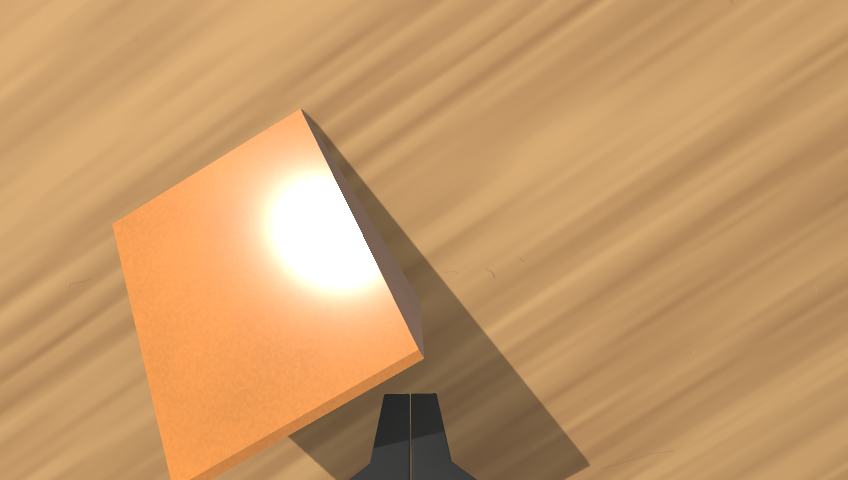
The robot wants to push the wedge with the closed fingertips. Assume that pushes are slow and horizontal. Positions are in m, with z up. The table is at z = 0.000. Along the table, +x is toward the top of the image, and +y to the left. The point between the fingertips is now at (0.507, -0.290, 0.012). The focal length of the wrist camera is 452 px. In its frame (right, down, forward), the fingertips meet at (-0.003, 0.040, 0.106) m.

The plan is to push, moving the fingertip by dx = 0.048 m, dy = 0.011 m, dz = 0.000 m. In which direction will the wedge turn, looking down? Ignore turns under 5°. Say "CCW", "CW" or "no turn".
CCW
